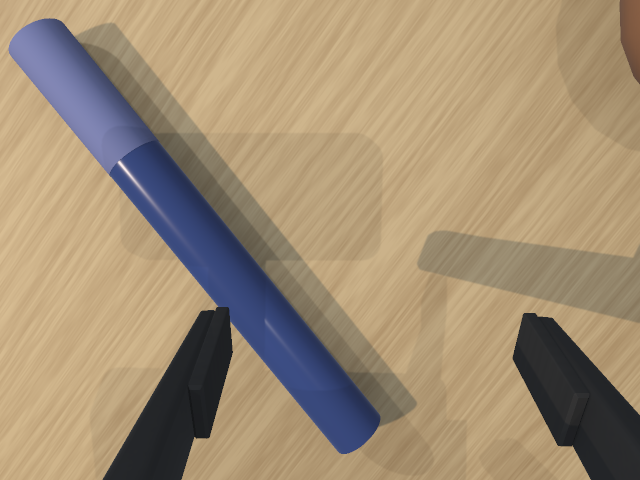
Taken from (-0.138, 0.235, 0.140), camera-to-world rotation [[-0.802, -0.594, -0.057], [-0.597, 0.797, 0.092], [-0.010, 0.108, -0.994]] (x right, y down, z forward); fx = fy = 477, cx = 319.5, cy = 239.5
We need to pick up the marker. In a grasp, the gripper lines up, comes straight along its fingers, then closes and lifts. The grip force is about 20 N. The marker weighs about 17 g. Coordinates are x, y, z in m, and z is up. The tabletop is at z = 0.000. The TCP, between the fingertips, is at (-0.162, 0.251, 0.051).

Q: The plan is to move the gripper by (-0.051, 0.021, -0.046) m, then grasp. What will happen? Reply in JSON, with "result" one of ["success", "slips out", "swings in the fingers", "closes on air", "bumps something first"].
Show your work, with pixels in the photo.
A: Open fingertips: (358, 437) and (542, 441)
Their height above the table: 0.004 m
Way in: a finger hits the marker at (346, 452).
Answer: {"result": "bumps something first"}

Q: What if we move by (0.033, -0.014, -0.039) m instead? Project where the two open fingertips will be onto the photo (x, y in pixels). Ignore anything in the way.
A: (188, 173) and (394, 177)

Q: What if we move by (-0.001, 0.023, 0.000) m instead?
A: (169, 421) and (447, 427)

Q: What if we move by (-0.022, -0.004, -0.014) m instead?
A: (333, 357) and (580, 362)
